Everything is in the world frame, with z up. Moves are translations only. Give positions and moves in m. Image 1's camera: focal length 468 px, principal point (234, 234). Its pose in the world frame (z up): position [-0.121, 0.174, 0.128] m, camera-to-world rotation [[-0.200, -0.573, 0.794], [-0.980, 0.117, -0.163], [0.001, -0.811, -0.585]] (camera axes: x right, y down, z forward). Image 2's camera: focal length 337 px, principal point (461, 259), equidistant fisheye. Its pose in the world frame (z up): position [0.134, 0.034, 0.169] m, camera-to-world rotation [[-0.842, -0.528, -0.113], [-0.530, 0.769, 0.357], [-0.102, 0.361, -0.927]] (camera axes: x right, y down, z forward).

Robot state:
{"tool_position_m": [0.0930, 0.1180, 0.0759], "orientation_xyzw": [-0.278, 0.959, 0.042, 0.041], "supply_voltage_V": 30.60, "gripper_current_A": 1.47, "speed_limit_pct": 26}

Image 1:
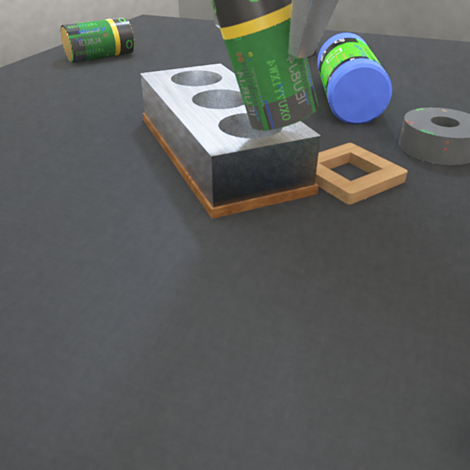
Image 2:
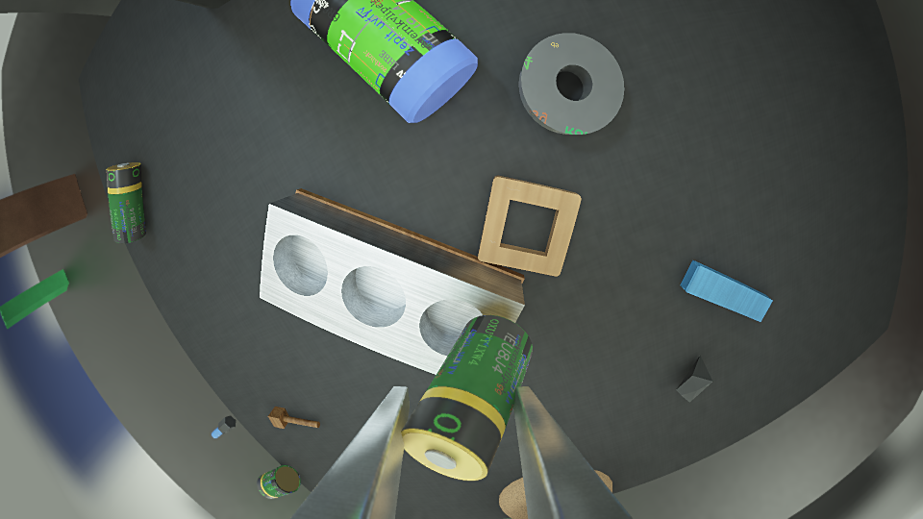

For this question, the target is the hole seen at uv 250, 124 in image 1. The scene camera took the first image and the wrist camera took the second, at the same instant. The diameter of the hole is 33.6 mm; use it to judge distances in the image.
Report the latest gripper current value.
1.47 A
